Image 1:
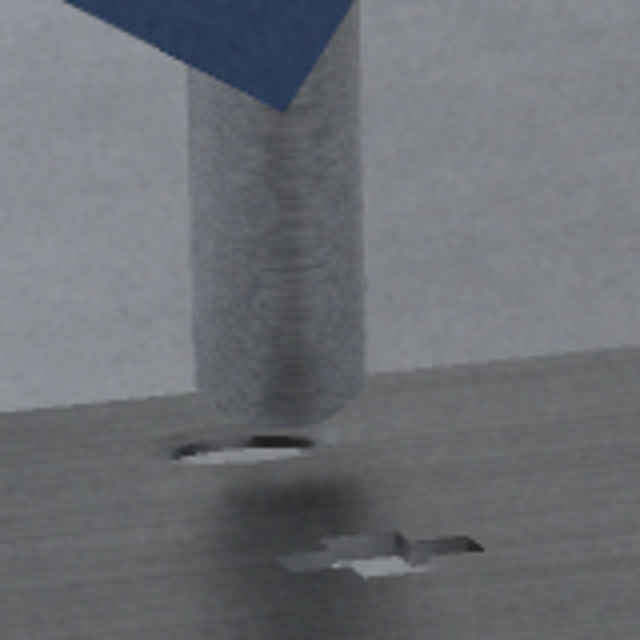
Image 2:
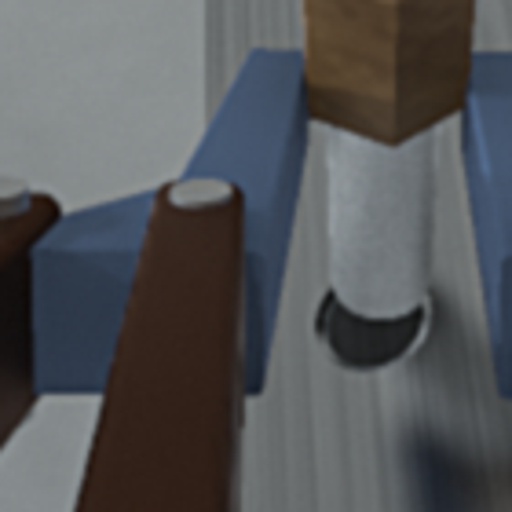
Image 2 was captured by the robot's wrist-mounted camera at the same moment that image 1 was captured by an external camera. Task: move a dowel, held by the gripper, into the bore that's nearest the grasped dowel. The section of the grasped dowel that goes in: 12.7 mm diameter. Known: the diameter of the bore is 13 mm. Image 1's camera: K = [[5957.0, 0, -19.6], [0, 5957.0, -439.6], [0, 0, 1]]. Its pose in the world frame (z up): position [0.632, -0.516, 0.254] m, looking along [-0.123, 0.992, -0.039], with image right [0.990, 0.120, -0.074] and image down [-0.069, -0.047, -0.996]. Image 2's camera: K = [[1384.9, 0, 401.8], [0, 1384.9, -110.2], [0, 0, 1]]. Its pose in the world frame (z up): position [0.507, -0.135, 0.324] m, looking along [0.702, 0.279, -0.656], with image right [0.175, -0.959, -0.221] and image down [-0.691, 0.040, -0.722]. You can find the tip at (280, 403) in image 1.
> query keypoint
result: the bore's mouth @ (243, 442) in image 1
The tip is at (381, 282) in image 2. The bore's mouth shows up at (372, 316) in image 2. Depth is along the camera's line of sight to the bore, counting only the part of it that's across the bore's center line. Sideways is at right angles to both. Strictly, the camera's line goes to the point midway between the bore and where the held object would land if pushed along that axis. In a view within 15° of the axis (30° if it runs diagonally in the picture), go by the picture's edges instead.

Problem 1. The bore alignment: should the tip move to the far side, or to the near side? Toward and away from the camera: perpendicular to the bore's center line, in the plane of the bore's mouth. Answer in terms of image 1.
far side
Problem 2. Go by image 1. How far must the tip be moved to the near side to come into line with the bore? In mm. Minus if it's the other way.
-1.6
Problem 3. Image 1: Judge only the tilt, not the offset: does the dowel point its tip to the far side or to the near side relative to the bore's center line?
far side
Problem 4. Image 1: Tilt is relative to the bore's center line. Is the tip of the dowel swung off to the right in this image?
No.
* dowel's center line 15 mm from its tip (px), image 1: (276, 213)
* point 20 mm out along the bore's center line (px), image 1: (223, 173)
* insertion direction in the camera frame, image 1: [0.07, 1.00, 0.04]
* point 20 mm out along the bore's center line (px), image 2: (332, 228)
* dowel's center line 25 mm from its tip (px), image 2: (383, 158)
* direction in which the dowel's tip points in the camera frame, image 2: [-0.02, 0.76, 0.65]
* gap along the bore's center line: 3.0 mm
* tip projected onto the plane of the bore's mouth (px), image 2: (386, 295)
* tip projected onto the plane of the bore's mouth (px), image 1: (283, 443)
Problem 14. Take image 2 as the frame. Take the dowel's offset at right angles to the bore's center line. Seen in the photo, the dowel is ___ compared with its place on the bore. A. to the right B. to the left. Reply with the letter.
A
